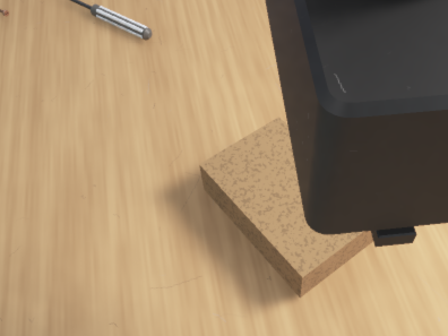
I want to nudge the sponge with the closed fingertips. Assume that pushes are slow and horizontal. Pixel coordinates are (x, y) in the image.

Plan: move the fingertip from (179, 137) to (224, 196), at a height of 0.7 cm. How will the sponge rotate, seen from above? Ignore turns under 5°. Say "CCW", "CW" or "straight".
CCW
